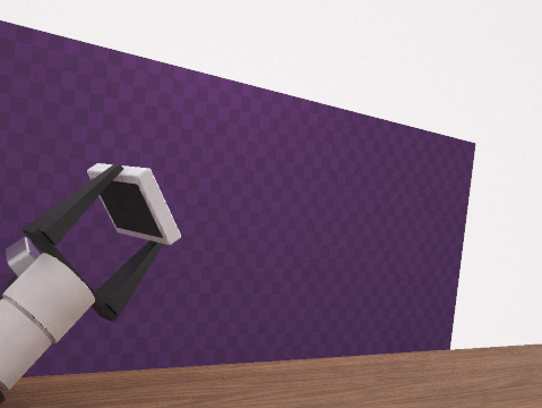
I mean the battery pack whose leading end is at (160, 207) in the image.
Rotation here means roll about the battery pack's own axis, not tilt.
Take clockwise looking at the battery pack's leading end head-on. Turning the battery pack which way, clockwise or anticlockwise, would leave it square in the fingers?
Anticlockwise
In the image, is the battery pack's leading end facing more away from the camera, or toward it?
Toward
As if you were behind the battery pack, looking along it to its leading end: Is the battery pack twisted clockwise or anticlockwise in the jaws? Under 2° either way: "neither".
Anticlockwise
